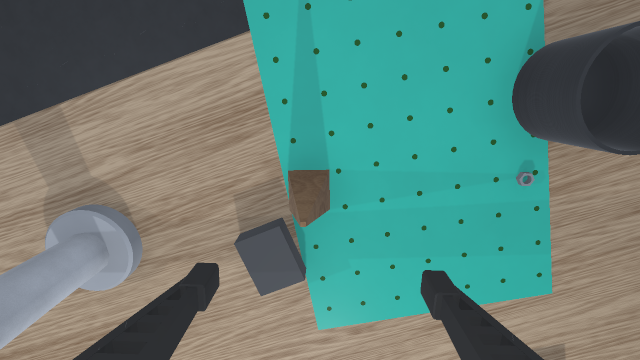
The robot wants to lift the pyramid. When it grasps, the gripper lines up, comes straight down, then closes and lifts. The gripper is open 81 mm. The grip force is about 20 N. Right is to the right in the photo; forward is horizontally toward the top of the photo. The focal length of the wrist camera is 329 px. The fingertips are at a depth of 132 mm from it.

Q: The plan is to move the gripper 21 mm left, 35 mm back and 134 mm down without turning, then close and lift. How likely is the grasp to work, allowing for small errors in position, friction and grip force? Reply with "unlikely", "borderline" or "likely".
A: unlikely

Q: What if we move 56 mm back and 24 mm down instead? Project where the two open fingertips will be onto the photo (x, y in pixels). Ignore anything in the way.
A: (241, 348) and (399, 353)

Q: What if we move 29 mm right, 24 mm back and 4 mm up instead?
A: (291, 334) and (490, 341)

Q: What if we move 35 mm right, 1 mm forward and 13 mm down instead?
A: (306, 258) and (491, 264)
